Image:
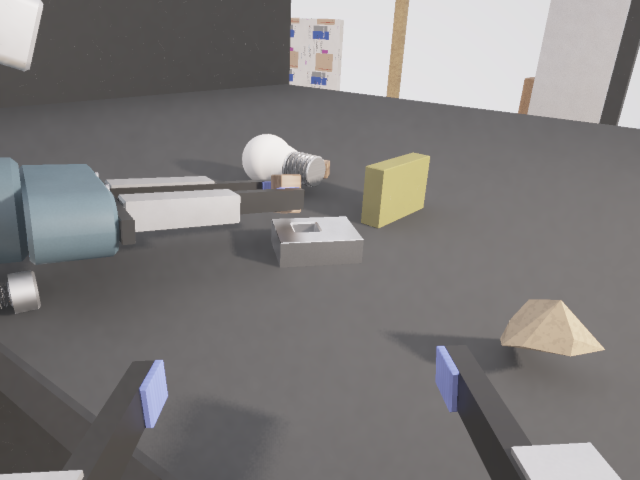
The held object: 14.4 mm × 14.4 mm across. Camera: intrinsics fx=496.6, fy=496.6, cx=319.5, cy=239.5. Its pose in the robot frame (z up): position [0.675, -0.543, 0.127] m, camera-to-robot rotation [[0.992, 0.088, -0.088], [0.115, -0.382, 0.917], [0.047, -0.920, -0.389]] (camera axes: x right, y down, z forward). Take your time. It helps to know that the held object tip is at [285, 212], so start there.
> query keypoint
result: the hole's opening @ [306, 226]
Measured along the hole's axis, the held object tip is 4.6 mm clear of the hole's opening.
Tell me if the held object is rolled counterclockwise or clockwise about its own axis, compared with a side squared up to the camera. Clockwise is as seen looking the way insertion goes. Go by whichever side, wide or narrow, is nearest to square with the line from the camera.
Counterclockwise
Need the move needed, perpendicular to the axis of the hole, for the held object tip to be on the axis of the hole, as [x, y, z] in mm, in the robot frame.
[14.5, -10.3, 0.0]
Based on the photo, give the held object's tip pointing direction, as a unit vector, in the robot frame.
[0.07, -0.26, -0.96]
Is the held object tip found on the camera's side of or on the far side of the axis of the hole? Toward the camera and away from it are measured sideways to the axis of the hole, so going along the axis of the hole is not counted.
Far side
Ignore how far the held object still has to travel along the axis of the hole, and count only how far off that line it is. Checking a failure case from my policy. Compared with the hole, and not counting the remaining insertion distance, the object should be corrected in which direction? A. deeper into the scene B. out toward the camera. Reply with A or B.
B
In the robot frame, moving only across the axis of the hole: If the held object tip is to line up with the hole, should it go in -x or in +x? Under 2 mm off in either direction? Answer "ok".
+x
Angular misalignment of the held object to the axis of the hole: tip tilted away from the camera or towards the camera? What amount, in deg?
Towards, 16°
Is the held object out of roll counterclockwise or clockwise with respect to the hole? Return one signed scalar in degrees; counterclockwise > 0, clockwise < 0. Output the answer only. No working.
19
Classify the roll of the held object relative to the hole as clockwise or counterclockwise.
Counterclockwise
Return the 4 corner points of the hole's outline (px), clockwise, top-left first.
[291, 222], [315, 222], [320, 231], [295, 232]
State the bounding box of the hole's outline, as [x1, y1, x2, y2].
[291, 222, 320, 232]
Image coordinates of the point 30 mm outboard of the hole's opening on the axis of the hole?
[307, 179]
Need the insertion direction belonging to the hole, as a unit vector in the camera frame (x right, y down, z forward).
[-0.05, 0.92, 0.39]
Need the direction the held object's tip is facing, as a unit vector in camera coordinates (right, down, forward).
[0.00, 0.99, 0.13]
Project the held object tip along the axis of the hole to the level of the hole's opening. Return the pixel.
[285, 219]
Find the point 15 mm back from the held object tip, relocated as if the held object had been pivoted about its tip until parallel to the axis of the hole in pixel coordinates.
[286, 189]
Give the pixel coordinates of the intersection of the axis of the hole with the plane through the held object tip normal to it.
[306, 220]
